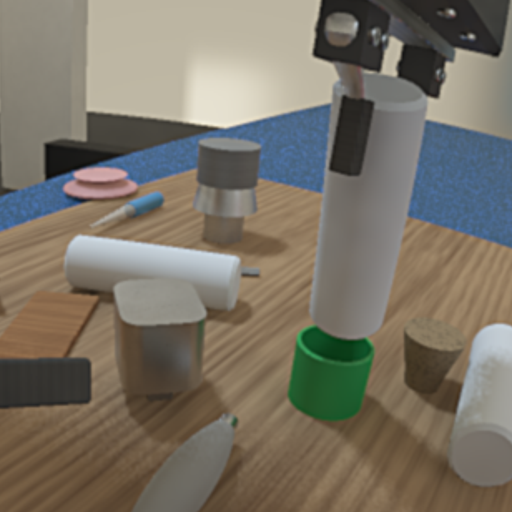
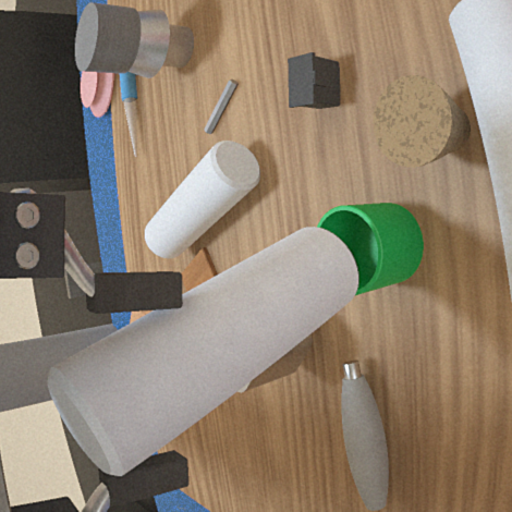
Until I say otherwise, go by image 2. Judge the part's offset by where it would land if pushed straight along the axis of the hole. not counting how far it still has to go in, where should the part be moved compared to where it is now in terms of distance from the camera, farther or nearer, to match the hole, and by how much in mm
farther, 3 mm
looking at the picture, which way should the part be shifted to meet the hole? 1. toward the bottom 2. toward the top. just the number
2
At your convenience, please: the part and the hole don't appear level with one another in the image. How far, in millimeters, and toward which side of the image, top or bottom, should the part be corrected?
Toward the top, 4 mm
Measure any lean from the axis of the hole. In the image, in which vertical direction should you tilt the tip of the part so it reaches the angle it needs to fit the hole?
Down
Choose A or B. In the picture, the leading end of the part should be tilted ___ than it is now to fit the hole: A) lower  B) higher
A
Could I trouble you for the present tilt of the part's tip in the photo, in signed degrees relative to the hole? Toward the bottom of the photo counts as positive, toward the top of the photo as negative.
-16°
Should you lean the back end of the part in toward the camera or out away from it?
away
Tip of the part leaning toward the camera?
No
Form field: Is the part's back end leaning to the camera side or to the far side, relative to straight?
The back end leans 2° to the camera side.
